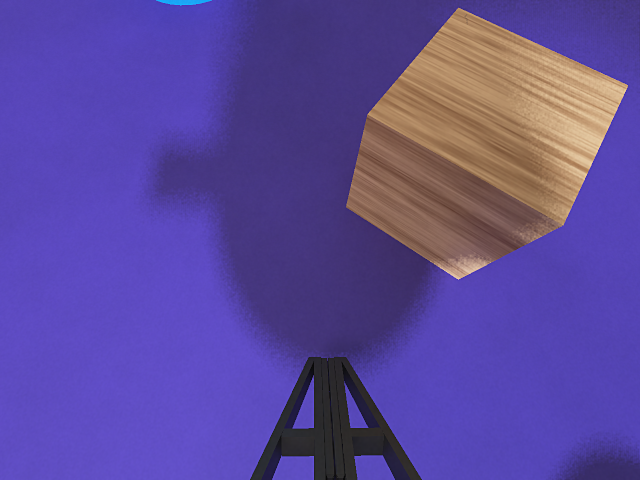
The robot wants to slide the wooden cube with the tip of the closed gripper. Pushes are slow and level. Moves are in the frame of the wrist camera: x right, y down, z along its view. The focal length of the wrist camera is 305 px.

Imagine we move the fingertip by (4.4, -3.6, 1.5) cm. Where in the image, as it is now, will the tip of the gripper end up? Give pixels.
(456, 242)

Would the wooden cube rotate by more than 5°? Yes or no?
Yes

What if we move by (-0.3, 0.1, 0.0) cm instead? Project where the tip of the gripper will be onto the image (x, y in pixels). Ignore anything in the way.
(317, 366)
